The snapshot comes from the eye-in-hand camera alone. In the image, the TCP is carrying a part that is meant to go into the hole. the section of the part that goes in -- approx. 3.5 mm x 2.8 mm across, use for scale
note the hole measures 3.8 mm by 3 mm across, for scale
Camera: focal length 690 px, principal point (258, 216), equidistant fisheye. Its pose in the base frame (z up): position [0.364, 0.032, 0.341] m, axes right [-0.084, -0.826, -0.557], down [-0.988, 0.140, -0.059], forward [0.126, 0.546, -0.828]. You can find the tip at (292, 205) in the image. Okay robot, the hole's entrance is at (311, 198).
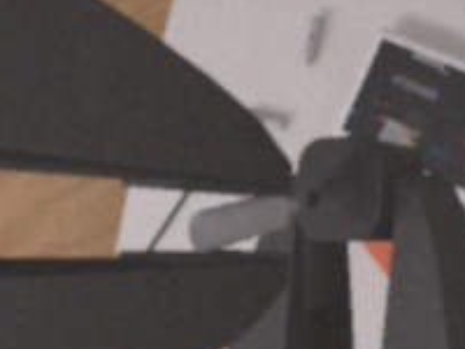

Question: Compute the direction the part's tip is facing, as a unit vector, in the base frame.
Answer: [0.22, -0.10, -0.97]
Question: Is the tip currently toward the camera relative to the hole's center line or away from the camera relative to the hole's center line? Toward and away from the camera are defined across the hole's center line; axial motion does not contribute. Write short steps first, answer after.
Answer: Tip at (292, 205), hole at (311, 198)
Gap along the axis ≈ 4.1 mm
Pushed straight in, it lands at (304, 206)
Its miss has a component of 6.3 px away from the camera
Scale that way ≈ 3.43 px/mm
Offset = 6.3 / 3.43 = 1.8 mm
So: away
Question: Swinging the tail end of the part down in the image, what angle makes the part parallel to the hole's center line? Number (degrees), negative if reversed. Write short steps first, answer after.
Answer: Tip at (292, 205)
30 mm back along its center line: (202, 232)
If it were straight, that would be at (190, 198)
The difference has a component of 32.1 px down in the image
At about 5.28 px/mm, that's 32.1 / 5.28 = 6.1 mm
Its tail end leans asin(6.1 / 30) = 12° that way, so its tip points up in the image
So: -12
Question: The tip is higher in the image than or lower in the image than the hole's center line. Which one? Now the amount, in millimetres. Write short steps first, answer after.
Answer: Tip at (292, 205), hole at (311, 198)
Gap along the axis ≈ 4.1 mm
Pushed straight in, it lands at (304, 206)
Its miss has a component of 8.7 px down in the image
Scale that way ≈ 4.44 px/mm
Offset = 8.7 / 4.44 = 2.0 mm
So: lower, 2.0 mm
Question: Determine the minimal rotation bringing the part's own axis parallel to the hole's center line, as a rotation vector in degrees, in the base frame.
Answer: [-3, 13, -2]
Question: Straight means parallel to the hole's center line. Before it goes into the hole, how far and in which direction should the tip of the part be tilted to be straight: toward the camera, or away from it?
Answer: 6° toward the camera
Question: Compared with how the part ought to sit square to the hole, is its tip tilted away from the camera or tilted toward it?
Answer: Away from the camera
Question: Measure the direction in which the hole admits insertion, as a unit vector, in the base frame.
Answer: [0.00, -0.17, -0.99]
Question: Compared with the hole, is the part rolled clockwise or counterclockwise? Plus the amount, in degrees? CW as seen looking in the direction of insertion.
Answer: Can't tell exactly from this view: probably between 29° clockwise and 15° counterclockwise. A closer look or another angle would help.
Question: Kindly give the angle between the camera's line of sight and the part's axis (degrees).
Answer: 36°
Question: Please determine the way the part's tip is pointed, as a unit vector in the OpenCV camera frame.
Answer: [0.61, -0.18, 0.77]
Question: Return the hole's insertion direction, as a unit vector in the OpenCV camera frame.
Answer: [0.69, 0.03, 0.73]
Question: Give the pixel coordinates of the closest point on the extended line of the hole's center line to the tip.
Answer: (299, 197)
